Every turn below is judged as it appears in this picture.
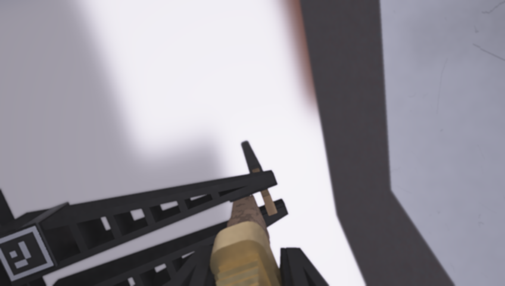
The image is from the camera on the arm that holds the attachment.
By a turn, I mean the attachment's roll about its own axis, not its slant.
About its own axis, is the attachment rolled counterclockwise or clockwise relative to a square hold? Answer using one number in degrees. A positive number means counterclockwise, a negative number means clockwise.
+22
